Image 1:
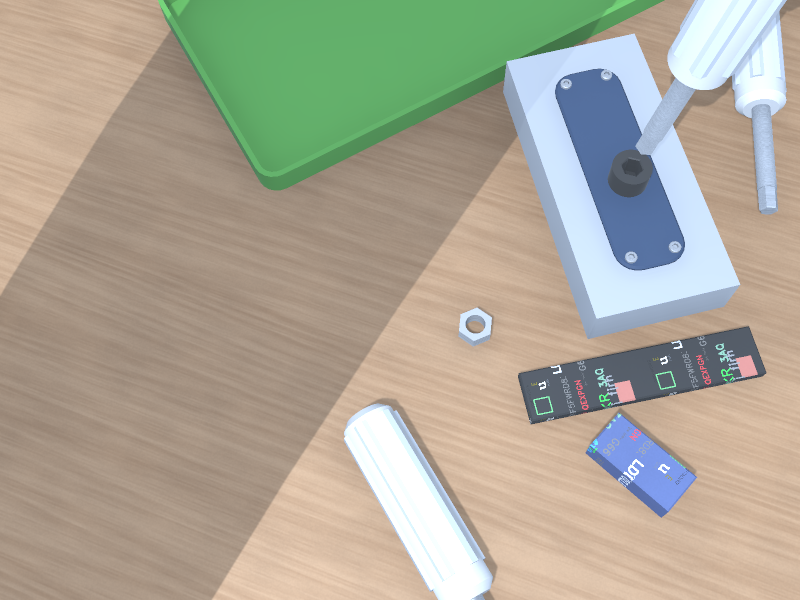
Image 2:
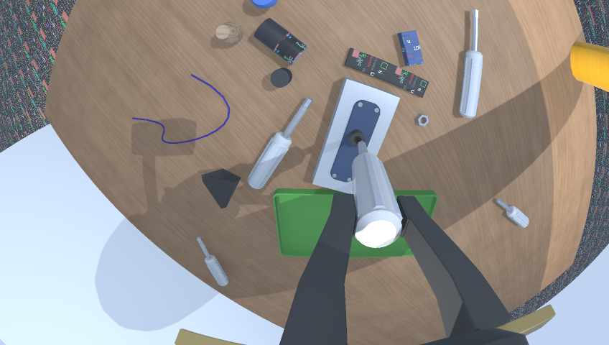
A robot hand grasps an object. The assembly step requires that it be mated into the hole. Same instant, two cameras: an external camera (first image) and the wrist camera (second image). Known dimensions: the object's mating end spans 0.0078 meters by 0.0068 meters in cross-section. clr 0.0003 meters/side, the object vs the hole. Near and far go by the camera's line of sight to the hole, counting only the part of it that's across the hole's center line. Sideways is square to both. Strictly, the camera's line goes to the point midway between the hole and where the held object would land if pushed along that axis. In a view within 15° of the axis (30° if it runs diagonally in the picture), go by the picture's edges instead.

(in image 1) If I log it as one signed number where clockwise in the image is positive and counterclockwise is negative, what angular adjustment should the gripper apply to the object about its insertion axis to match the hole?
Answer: 14°
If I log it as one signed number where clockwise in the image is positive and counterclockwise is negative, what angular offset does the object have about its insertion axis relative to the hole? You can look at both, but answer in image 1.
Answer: -14°
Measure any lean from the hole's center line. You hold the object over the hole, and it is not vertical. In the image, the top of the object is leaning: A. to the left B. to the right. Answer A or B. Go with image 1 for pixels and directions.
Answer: B
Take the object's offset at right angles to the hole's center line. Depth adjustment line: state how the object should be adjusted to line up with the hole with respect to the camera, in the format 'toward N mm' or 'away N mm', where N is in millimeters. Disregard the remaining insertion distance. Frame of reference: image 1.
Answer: away 2 mm
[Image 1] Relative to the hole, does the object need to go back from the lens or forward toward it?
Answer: Back from the lens, 2 mm.
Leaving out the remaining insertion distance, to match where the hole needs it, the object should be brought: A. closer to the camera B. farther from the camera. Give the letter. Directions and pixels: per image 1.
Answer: B
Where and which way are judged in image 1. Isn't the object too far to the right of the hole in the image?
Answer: Yes
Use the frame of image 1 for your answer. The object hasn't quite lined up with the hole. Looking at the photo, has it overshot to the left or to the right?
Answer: It has overshot to the right.
